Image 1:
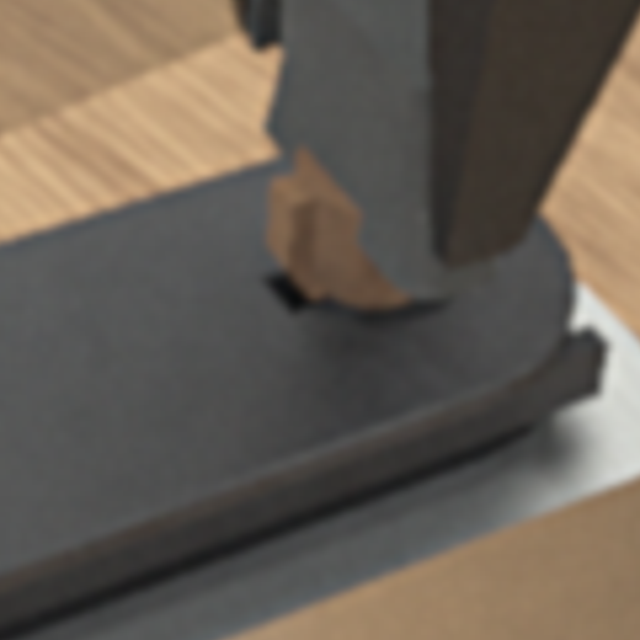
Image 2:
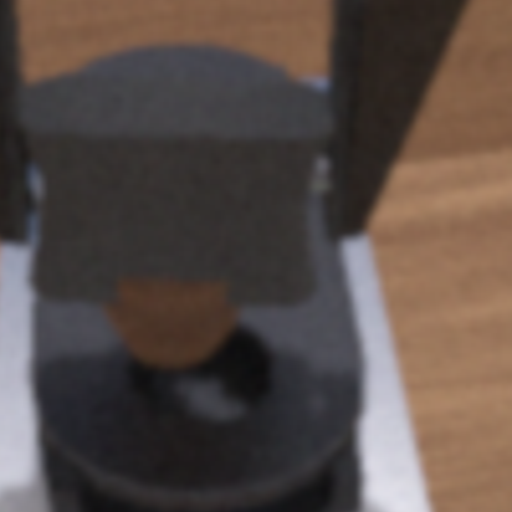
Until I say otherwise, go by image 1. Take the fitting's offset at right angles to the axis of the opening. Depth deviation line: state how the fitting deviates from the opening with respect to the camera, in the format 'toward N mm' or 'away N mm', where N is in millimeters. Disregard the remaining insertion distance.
toward 4.1 mm
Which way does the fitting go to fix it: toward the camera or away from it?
Away from the camera, 4.1 mm.
